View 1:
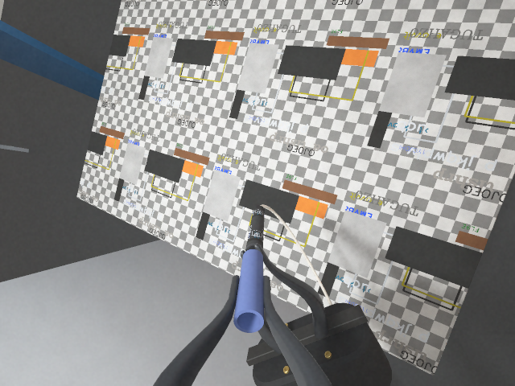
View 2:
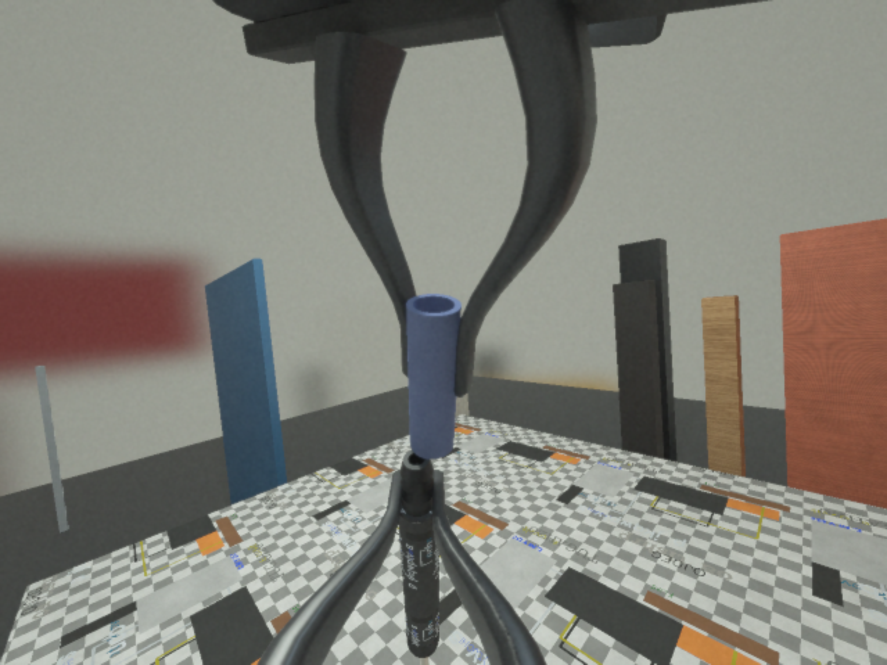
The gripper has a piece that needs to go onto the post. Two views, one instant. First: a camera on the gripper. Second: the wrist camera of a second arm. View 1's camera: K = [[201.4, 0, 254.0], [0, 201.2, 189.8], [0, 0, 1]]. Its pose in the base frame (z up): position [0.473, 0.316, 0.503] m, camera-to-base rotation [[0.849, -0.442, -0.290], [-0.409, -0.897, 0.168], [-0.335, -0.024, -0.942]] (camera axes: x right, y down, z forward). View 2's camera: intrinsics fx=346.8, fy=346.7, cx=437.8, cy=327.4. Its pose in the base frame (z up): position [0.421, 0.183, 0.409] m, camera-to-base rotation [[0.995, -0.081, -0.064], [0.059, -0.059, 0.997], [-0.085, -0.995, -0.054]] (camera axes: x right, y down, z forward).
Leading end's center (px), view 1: (252, 257)
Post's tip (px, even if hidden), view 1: (252, 267)
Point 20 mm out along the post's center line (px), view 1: (249, 287)
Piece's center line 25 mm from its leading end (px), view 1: (251, 282)
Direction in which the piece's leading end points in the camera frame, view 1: [0.03, -0.29, 0.96]
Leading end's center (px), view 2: (431, 442)
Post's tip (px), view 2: (416, 459)
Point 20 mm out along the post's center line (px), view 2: (414, 408)
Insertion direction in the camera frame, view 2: [0.00, 0.90, 0.44]
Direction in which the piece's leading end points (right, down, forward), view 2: [-0.02, 0.89, 0.46]
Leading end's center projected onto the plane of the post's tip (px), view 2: (431, 443)
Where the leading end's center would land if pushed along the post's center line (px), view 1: (252, 257)
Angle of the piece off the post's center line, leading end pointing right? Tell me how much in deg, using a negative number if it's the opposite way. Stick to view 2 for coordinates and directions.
-1
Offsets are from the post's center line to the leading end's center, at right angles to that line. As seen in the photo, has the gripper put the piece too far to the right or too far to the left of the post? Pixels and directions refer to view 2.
It has put it too far to the right.
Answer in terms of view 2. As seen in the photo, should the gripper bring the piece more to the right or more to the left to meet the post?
It should bring it more to the left.
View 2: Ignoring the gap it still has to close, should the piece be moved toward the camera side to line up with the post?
Yes
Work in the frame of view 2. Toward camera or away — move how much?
6 mm toward the camera.
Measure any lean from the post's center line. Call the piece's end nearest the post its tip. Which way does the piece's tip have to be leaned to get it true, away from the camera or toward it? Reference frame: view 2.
Toward
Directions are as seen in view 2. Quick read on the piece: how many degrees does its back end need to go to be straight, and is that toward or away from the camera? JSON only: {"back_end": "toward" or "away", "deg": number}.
{"back_end": "away", "deg": 2}
